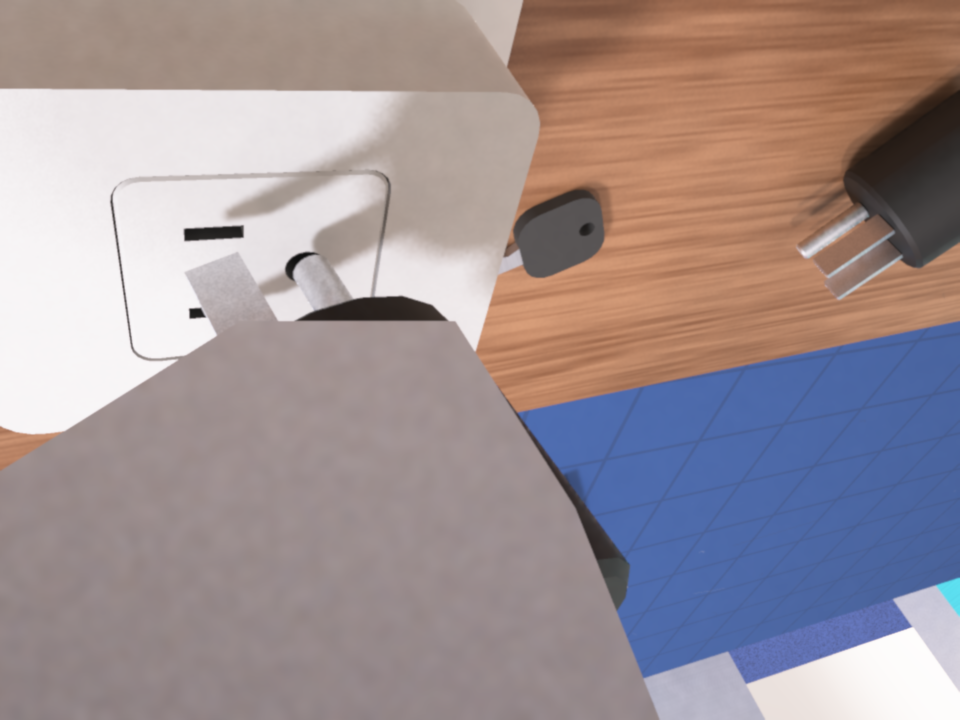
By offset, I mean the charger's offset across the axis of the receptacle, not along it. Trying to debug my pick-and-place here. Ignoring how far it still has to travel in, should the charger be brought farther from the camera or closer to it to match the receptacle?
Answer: Farther

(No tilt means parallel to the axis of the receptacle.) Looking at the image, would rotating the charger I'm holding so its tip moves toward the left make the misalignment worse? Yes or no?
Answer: Yes

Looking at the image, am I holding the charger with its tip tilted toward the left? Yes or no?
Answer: Yes

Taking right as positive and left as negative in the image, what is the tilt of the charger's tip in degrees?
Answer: -11°

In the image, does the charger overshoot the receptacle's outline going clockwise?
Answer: No.

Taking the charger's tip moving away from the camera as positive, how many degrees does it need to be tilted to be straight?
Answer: 3°
